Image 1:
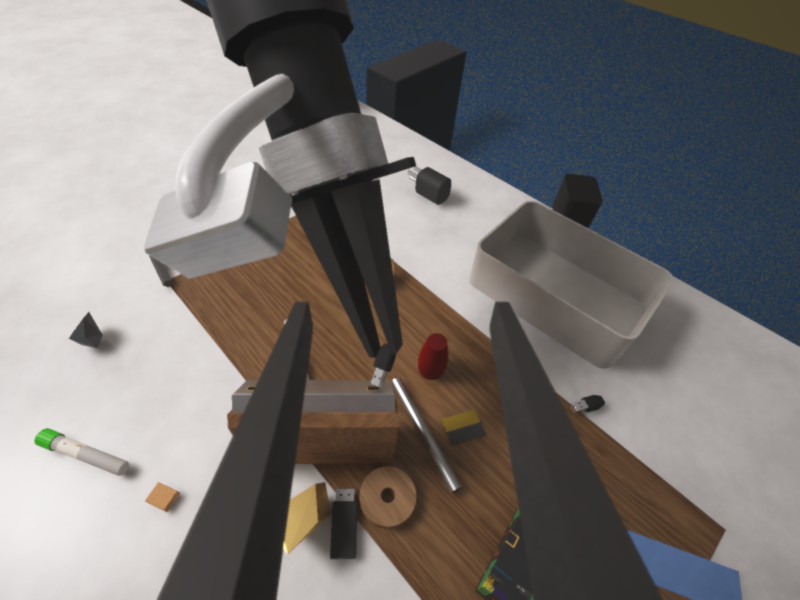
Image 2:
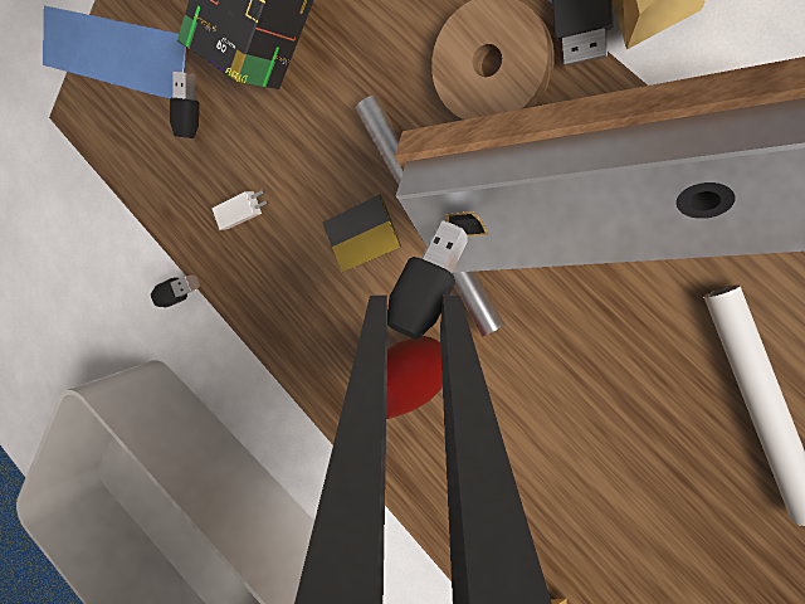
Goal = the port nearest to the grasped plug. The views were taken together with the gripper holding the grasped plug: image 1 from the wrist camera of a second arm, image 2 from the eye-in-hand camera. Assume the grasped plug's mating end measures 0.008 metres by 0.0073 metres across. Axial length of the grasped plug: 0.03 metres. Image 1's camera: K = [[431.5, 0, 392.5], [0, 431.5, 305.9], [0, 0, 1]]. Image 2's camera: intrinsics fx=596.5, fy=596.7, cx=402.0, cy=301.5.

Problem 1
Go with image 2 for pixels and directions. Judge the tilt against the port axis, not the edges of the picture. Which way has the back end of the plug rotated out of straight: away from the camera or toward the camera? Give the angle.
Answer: Away from the camera, 16°
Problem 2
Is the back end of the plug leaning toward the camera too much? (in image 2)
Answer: No
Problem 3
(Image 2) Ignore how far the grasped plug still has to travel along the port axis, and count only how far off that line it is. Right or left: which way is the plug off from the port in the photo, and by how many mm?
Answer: Left, 2.7 mm
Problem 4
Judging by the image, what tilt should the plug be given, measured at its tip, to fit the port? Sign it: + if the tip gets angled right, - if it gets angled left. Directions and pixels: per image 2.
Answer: -13°
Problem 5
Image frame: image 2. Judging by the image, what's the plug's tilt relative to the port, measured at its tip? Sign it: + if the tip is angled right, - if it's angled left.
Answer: 13°
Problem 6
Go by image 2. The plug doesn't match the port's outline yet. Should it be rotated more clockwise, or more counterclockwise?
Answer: It should be rotated more counterclockwise.
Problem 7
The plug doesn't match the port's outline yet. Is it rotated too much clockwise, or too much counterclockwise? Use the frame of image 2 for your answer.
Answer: It's rotated too much clockwise.
